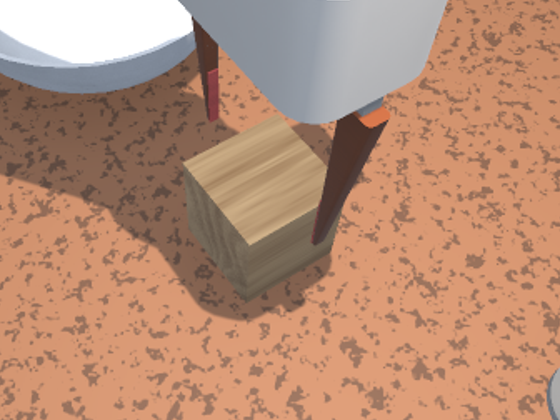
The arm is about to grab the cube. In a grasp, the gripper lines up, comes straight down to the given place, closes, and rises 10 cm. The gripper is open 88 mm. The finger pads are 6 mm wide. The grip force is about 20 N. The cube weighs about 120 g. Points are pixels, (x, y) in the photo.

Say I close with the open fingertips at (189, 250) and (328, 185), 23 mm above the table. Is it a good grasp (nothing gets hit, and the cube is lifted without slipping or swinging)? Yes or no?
Yes
